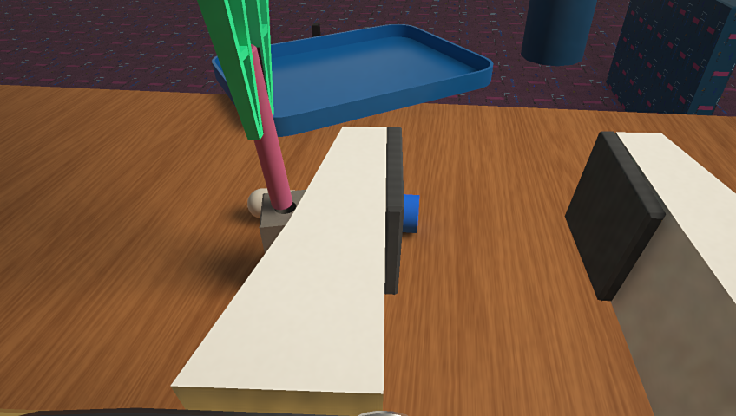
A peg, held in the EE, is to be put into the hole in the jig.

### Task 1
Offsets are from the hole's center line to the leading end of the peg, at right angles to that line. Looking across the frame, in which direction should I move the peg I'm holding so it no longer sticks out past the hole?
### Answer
To the right.
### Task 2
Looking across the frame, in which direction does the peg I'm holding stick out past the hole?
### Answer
To the left.
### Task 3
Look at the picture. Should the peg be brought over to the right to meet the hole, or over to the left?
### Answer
right
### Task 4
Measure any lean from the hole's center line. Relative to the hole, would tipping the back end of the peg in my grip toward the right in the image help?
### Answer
Yes
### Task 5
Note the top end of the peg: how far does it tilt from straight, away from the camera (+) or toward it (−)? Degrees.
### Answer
-4°
